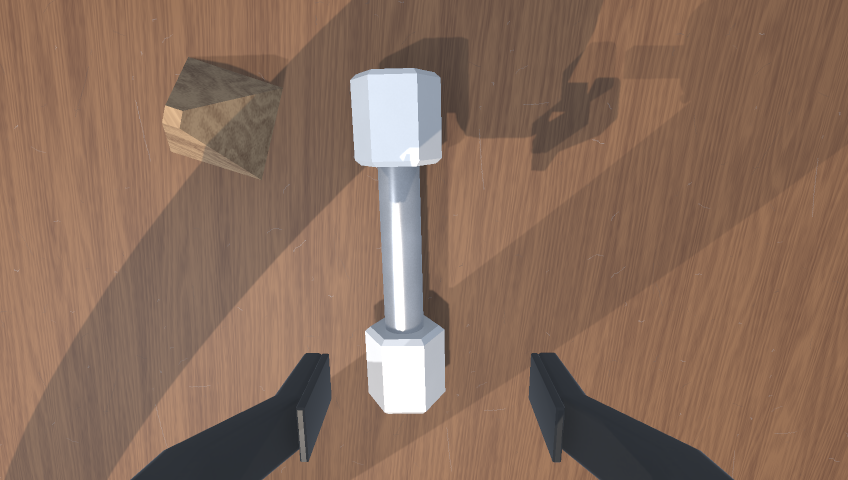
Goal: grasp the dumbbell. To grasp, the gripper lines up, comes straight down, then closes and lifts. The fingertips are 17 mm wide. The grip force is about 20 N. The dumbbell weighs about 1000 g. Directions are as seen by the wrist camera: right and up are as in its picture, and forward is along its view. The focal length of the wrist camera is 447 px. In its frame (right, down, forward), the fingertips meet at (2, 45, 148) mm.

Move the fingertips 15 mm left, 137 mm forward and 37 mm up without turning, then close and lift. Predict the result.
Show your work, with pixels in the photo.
Open fingertips: (351, 252) and (454, 252)
Their height above the table: 6 mm
Way in: clear.
The fingers overlap it by 28 mm from their tips.
Width at the pads: 24 mm
Once gripped, the pads press on it head-on.
Weight: about 1000 g
Center of mass: (401, 248), 7 mm horizontally from the middle of where it's gripped
The pads can hold that.
Answer: It's held firmly, and lifts cleanly.
